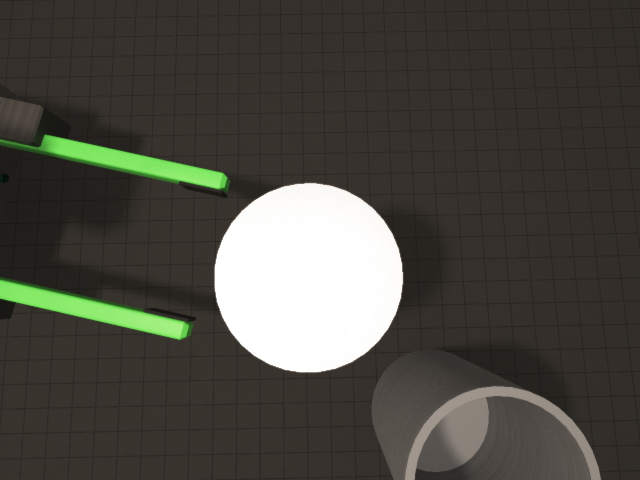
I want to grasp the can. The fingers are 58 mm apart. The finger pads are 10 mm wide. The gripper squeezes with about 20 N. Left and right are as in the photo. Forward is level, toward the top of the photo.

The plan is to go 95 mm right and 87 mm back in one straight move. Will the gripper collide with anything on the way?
Yes.
